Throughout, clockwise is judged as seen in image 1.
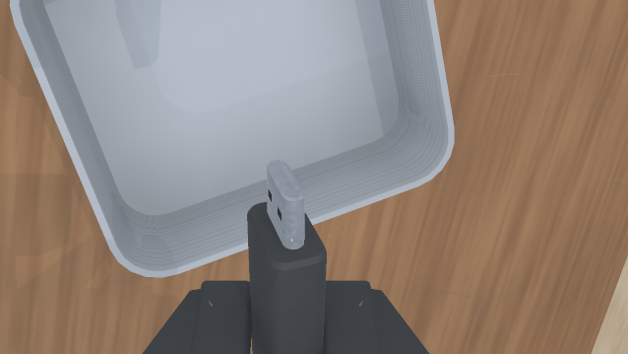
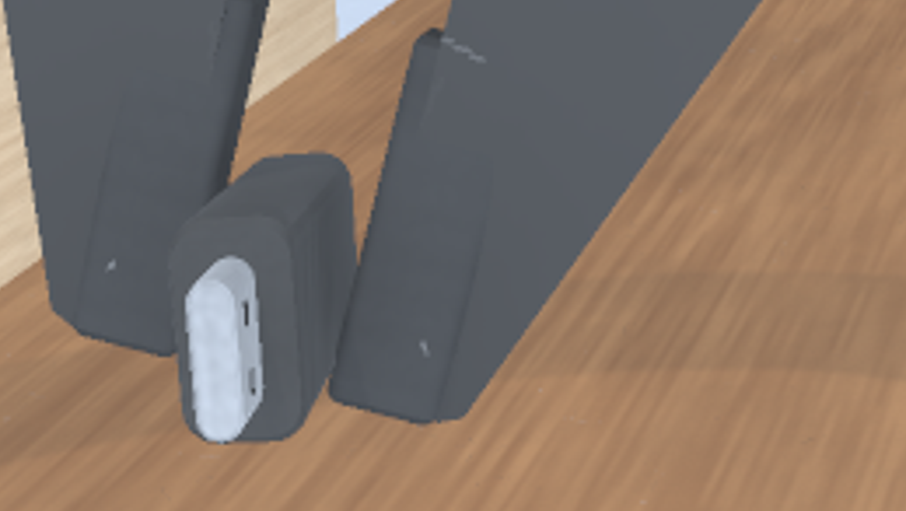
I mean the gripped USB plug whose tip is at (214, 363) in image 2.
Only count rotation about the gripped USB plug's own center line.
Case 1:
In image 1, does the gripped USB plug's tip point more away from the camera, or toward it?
toward
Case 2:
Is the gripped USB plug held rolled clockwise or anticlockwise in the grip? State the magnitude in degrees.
anticlockwise, 18°
